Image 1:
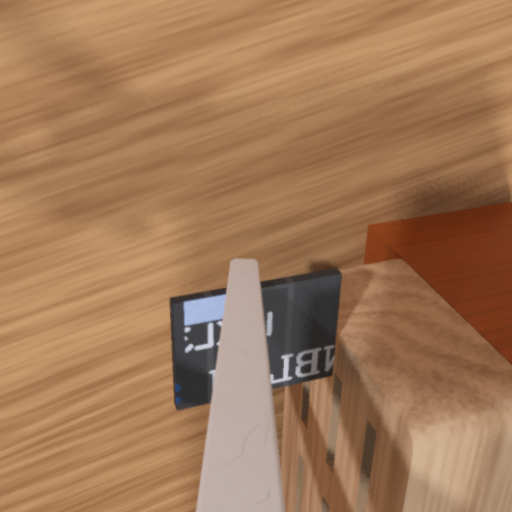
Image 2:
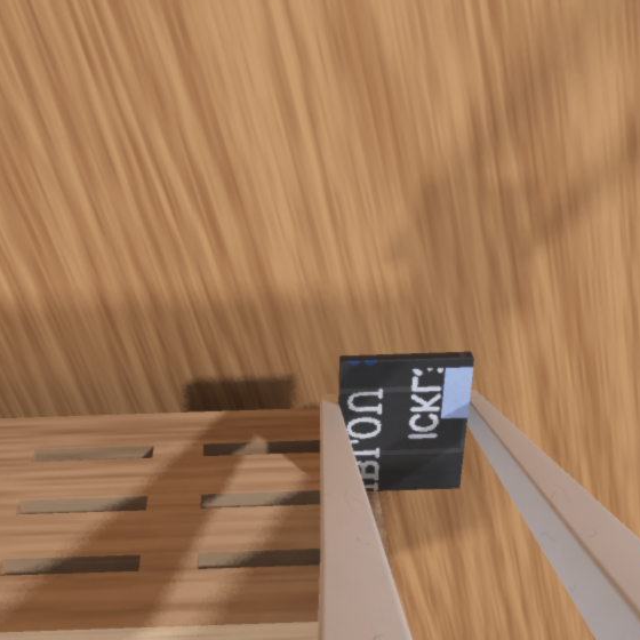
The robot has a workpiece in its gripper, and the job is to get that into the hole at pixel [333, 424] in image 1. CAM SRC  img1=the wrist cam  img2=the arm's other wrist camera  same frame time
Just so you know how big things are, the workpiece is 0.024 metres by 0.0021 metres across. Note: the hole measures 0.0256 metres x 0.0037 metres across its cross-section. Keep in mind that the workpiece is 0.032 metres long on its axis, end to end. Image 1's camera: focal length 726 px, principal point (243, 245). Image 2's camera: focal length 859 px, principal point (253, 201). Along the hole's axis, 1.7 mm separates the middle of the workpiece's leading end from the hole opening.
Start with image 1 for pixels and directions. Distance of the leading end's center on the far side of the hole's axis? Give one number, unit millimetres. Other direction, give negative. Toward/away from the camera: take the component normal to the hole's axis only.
-17.9
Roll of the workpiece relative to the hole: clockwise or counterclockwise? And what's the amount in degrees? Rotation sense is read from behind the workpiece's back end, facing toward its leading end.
0°
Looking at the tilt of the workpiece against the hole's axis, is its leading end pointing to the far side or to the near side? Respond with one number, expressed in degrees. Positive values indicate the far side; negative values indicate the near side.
0
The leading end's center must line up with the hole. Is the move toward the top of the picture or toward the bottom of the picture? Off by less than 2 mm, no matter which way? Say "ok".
Down
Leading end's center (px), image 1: (335, 323)
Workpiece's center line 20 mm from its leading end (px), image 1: (236, 343)
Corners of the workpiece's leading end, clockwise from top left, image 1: (337, 267), (342, 273), (333, 375), (328, 369)
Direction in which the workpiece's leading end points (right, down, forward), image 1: [0.95, -0.15, 0.29]
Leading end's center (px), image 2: (397, 487)
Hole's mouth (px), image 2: (264, 499)
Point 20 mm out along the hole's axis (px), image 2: (262, 421)
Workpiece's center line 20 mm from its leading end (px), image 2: (403, 408)
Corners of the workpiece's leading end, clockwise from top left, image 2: (336, 485), (457, 481), (459, 489), (337, 493)
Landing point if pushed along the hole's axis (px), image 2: (397, 493)
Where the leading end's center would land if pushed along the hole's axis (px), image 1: (343, 322)
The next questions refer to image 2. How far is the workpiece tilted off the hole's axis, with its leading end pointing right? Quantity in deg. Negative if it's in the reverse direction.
0
